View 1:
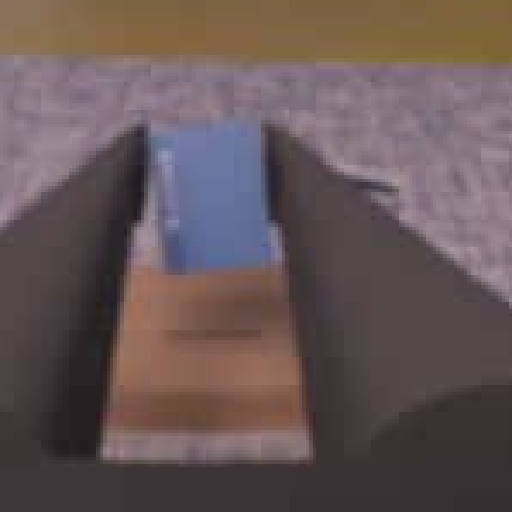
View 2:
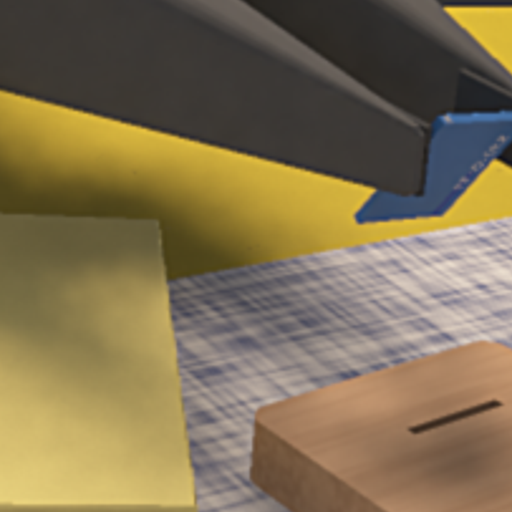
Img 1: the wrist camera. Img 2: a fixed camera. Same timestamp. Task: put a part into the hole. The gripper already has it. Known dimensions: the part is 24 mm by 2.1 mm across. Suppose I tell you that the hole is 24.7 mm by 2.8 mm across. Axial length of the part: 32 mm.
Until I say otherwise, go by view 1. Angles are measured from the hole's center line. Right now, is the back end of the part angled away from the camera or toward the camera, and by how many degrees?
Away from the camera, 31.9 degrees
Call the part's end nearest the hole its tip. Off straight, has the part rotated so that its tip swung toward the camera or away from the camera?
Toward the camera
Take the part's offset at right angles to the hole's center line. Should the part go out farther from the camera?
Yes
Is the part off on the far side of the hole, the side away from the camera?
No
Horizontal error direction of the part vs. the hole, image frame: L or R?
R
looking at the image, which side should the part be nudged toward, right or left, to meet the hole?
left
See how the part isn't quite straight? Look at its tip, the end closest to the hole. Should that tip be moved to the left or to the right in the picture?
Left
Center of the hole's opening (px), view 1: (214, 334)
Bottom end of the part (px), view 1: (220, 268)
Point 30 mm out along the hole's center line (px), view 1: (215, 236)
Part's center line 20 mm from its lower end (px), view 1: (207, 178)
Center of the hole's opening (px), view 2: (456, 416)
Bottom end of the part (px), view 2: (398, 216)
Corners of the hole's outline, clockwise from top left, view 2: (406, 428), (495, 399), (504, 404), (415, 434)
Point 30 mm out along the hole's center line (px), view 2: (474, 283)
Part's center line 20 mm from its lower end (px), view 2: (452, 155)
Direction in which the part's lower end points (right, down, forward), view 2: [-0.56, 0.53, 0.63]
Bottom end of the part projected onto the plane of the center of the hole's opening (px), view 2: (380, 369)
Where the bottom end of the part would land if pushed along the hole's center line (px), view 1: (218, 391)
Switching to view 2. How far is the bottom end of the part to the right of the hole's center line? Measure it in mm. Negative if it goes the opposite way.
-16.8
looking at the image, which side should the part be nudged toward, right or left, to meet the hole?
right
